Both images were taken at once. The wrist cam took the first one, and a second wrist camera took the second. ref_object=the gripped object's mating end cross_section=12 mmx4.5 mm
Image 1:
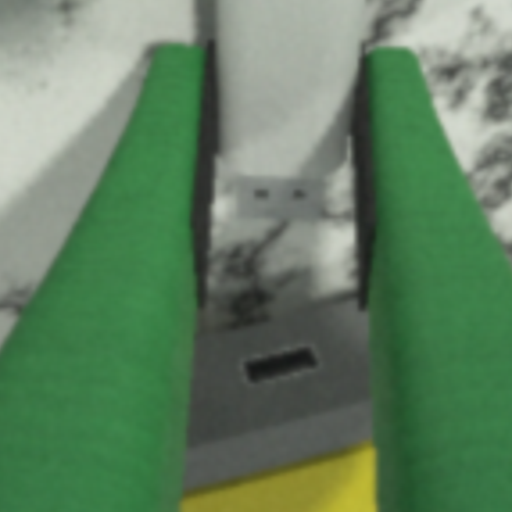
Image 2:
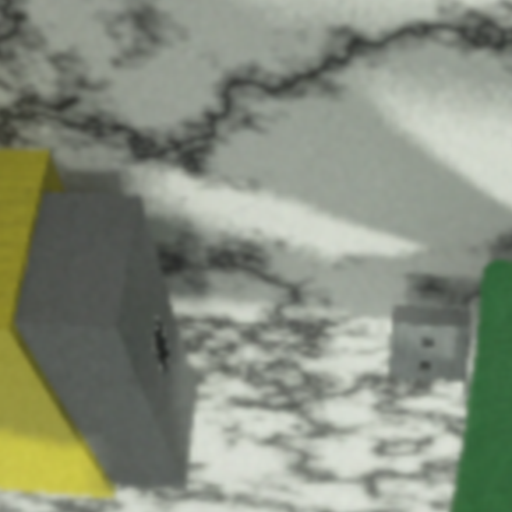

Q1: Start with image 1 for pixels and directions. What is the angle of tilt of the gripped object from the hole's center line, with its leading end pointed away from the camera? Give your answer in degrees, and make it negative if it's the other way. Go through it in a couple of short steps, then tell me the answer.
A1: Leading end at [279, 208]
30 mm back along its center line: [287, 50]
If it were straight, that would be at [287, 46]
The difference has a component of 4.2 px closer to the camera
At about 5.05 px/mm, that's 4.2 / 5.05 = 0.8 mm
Its back end leans asin(0.8 / 30) = 2° that way, so its leading end points farther from the camera
So: 2

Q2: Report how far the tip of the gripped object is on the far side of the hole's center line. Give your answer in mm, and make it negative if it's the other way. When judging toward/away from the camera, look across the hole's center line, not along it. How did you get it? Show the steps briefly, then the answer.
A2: Image 1: leading end at [279, 208], hole at [280, 364]
Image 2: leading end at [390, 341], hole at [161, 348]
Let g be the gap along the axis, d the offset away from image 1's camera, and s the offset to the right in image 1
s ≈ -1.6 mm
In image 1 it looks 22.3 mm out along the axis: 0.56 g + 0.83 d + 0.01 s = 22.3
In image 2 it looks 35.2 mm out along the axis: 0.98 g + 0.14 d + 0.13 s = 35.2
Solving: g = 35.7 mm, d = 2.8 mm
So: 2.8

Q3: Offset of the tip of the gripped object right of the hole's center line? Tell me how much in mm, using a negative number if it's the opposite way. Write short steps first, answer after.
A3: Leading end at [279, 208], hole at [280, 364]
Gap along the axis ≈ 35.7 mm
Pushed straight in, it lands at [271, 351]
Its miss has a component of 9.5 px left
Scale that way ≈ 5.98 px/mm
Offset = 9.5 / 5.98 = 1.6 mm
So: -1.6

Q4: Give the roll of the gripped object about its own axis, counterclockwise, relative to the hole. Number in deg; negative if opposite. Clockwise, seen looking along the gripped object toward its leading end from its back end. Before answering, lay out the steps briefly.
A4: Across its leading end, its midline runs from [237, 207] to [321, 210]
Matched to the hole, that would run from [239, 218] to [318, 199]
So it's rolled about 19° clockwise
So: -19
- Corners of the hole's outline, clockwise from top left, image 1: [241, 362], [310, 344], [320, 366], [249, 384]
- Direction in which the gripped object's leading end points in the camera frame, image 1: [-0.01, 0.74, 0.67]
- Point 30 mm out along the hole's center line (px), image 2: [352, 358]
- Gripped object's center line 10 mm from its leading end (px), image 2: [454, 346]
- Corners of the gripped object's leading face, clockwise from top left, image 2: [393, 303], [392, 323], [387, 377], [389, 357]
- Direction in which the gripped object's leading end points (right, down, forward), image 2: [-1.00, -0.08, -0.04]
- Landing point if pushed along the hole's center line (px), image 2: [163, 329]
